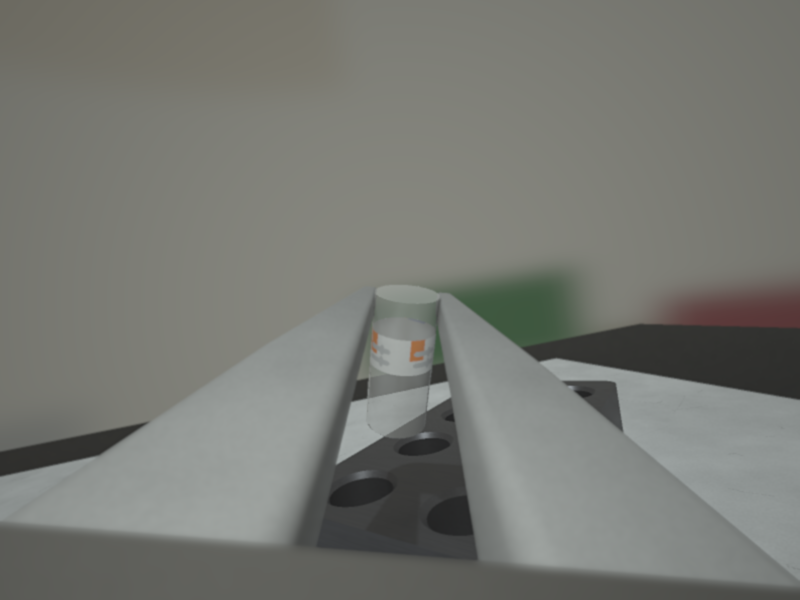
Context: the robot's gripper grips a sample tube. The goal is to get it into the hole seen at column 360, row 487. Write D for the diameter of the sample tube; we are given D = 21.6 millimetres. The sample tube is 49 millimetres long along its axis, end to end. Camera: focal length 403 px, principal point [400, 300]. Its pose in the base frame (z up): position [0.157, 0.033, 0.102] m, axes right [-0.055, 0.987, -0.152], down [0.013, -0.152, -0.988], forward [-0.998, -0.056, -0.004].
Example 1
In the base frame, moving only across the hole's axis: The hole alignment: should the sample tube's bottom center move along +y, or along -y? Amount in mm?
16 mm -y
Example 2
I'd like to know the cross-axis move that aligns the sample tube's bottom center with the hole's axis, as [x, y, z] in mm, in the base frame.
[2.2, -15.9, 0.0]
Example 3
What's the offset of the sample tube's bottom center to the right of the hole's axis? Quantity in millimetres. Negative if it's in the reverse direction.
16
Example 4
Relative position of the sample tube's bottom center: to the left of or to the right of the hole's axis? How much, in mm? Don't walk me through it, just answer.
16 mm right
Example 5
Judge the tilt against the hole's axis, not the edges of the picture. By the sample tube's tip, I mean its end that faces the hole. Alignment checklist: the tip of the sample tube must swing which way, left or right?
right
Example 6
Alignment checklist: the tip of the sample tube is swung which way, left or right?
left
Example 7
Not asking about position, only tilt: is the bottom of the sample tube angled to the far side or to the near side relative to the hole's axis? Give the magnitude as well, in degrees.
19 degrees to the far side
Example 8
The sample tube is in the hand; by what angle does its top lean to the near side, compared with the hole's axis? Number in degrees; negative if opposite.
19
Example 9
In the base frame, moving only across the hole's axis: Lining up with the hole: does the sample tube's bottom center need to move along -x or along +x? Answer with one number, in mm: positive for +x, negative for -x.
2
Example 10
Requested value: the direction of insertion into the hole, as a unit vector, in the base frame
[0.00, 0.00, -1.00]
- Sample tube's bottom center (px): [395, 422]
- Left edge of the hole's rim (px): [328, 493]
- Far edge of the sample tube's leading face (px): [393, 407]
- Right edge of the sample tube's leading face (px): [421, 421]
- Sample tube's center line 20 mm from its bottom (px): [400, 372]
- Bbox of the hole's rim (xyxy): [328, 472, 392, 504]
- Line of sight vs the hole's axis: 66 degrees
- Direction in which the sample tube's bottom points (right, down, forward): [-0.08, 0.95, 0.29]
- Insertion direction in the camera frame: [0.15, 0.99, 0.00]
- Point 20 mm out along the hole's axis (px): [352, 432]
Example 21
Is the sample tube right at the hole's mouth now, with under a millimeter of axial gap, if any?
No
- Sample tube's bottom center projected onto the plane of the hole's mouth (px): [404, 478]
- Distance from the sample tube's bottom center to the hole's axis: 16 mm
